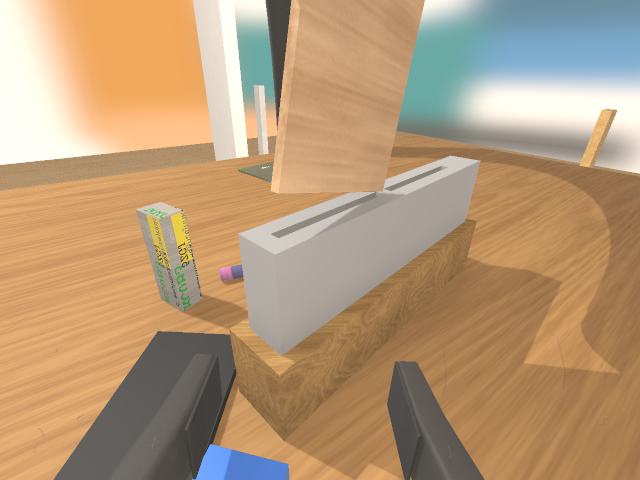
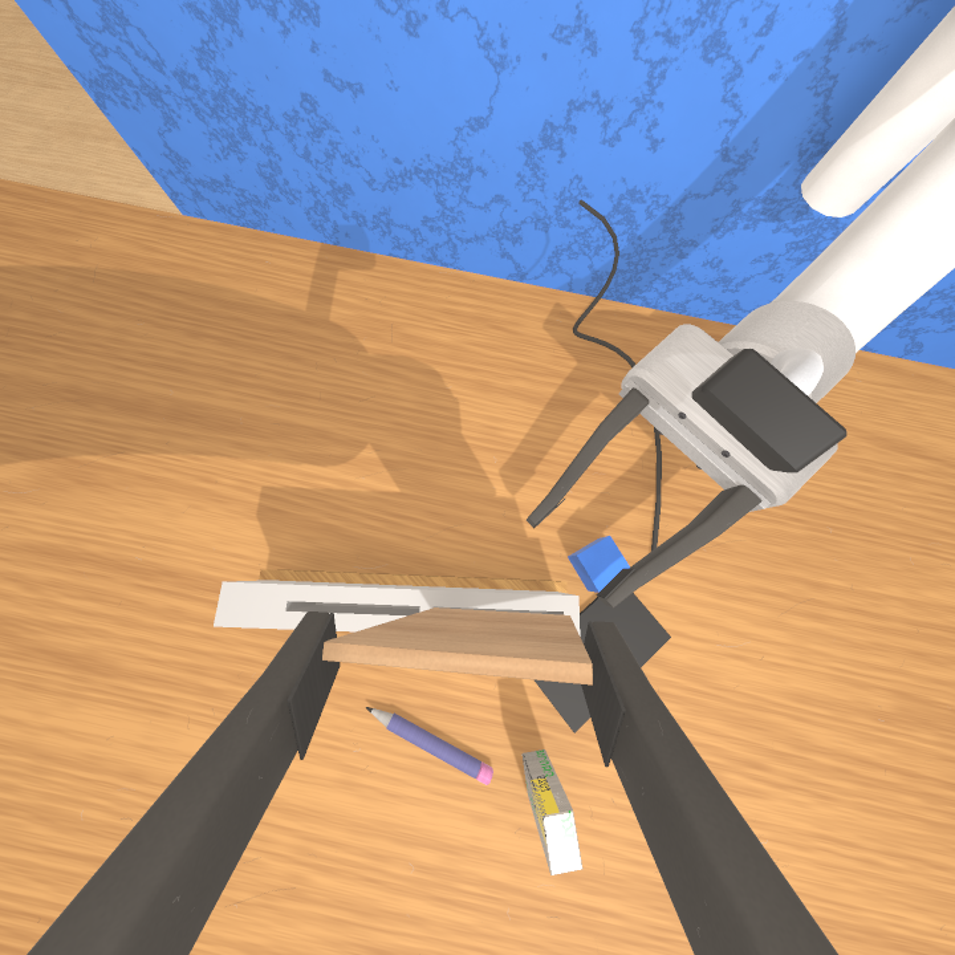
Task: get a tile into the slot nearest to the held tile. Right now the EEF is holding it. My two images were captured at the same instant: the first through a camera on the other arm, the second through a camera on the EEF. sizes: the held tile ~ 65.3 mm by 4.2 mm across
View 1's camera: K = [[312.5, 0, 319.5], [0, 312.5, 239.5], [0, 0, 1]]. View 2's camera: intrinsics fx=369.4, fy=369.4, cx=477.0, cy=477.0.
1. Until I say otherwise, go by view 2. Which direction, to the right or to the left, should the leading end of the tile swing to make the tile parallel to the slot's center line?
Left

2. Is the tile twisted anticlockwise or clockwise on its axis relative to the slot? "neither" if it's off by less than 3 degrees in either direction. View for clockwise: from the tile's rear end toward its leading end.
neither

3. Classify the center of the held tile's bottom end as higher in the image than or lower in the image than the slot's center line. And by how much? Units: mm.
0.1 mm higher
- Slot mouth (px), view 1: [335, 211]
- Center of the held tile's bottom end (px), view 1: [336, 191]
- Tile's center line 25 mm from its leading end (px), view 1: [347, 127]
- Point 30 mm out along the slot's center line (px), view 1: [338, 137]
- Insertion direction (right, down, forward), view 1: [-0.01, 0.88, 0.47]
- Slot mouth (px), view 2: [498, 614]
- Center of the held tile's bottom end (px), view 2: [500, 615]
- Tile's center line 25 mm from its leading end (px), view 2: [492, 622]
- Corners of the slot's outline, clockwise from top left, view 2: [433, 606], [563, 611], [563, 621], [432, 616]
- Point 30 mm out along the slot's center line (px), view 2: [504, 621]
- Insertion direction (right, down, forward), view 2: [-0.03, 0.25, 0.97]
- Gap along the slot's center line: 8.7 mm
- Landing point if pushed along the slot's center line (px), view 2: [498, 614]
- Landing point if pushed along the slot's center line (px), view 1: [335, 211]
